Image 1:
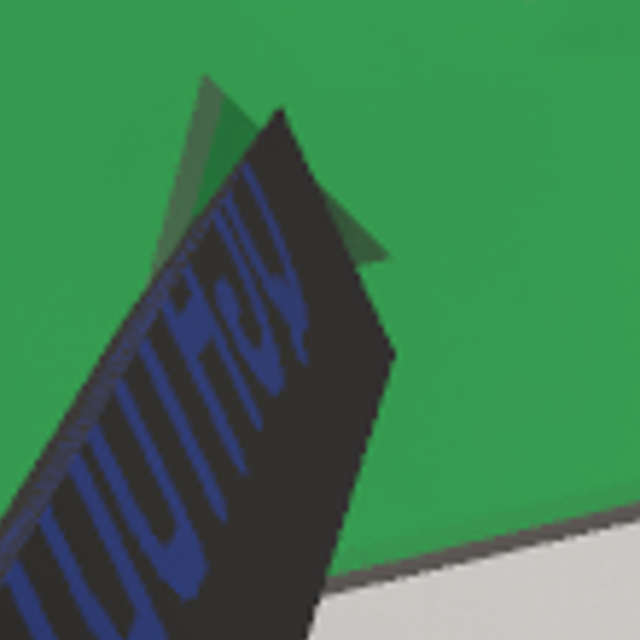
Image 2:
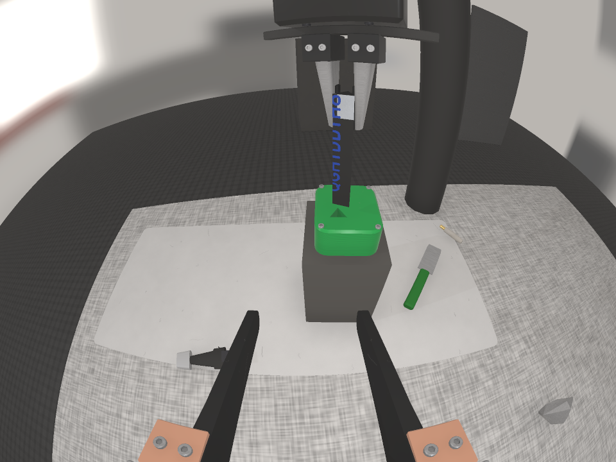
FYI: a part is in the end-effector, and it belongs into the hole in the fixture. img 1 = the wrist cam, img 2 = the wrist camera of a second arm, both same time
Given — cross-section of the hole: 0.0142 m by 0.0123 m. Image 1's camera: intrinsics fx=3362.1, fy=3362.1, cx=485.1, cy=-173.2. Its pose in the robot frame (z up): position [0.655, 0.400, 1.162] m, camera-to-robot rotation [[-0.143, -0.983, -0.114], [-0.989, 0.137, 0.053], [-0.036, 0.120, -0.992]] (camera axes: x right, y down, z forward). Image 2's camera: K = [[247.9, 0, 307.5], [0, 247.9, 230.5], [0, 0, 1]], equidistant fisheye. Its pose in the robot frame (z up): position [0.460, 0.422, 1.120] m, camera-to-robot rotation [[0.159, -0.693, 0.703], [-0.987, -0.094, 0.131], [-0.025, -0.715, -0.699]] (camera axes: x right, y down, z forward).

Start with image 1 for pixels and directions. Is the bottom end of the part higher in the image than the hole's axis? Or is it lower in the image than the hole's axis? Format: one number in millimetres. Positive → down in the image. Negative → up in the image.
-0.7
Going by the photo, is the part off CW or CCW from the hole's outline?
It's off 20° CW.
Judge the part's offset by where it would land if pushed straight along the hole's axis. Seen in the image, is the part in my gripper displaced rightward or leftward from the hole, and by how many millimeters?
Rightward, 2.4 mm
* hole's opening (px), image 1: (244, 217)
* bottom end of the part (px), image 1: (265, 260)
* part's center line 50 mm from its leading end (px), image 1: (83, 630)
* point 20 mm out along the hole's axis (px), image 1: (198, 316)
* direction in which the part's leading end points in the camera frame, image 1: [0.06, -0.13, 0.99]
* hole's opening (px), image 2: (338, 213)
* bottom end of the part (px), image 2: (342, 202)
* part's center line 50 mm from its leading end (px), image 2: (344, 144)
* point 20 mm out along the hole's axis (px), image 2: (339, 194)
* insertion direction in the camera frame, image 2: [0.02, 0.71, 0.70]
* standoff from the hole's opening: 12.0 mm
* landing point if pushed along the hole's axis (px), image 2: (341, 213)
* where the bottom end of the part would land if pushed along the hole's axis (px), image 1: (288, 204)
